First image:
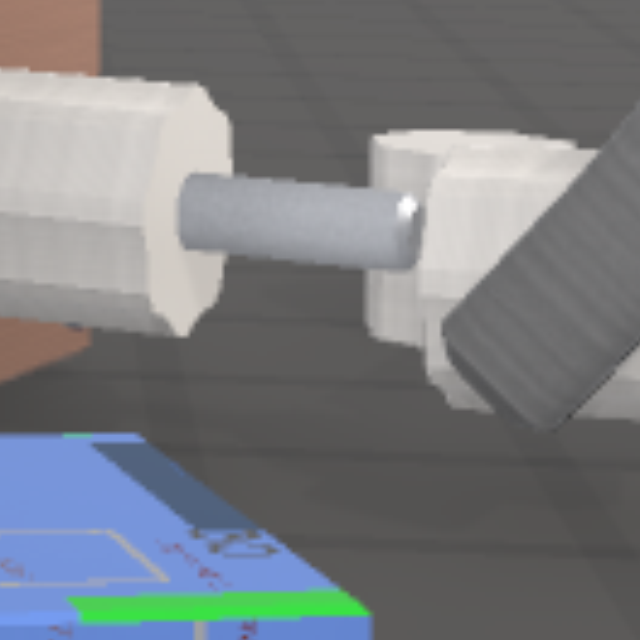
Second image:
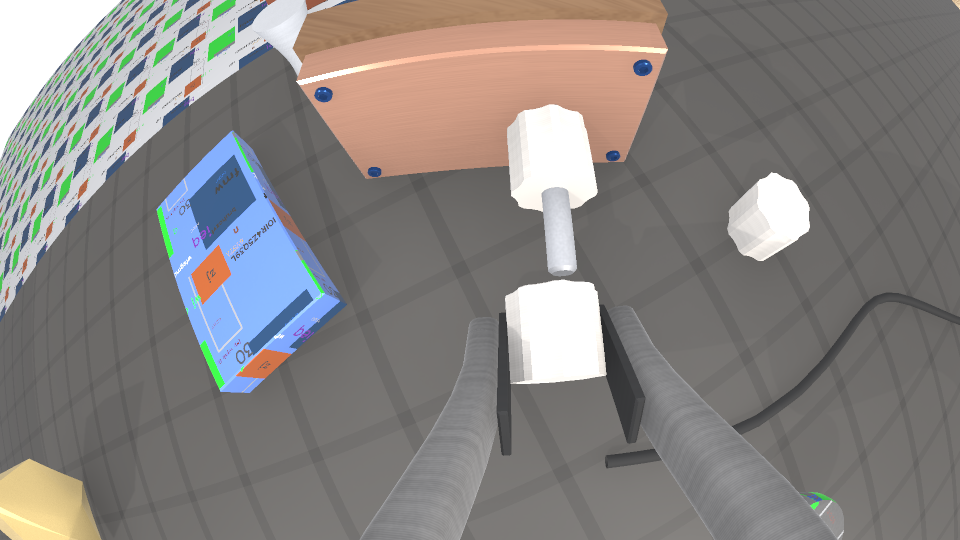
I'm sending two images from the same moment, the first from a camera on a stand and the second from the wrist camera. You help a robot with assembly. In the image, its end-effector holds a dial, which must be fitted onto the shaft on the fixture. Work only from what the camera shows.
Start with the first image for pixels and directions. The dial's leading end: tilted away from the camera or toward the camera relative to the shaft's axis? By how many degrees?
1° toward
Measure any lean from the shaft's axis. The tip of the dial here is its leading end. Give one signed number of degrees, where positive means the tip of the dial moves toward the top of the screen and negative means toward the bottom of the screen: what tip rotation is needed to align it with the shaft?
3
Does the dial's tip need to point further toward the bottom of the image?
No
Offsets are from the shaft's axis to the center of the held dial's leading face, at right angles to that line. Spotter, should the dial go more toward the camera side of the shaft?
No
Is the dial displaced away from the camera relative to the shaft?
No
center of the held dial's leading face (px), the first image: [453, 275]
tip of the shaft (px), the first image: [417, 233]
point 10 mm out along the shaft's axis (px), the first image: [529, 244]
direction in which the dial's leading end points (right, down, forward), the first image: [-0.91, 0.02, 0.42]
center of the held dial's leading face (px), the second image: [551, 294]
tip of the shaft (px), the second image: [562, 273]
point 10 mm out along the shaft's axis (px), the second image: [566, 314]
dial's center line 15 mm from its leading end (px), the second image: [557, 355]
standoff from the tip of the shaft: 4.2 mm
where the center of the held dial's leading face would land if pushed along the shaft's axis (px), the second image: [550, 277]
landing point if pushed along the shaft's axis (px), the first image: [406, 270]
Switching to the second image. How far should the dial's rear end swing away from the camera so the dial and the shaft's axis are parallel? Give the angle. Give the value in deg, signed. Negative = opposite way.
3
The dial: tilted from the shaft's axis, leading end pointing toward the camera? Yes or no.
no
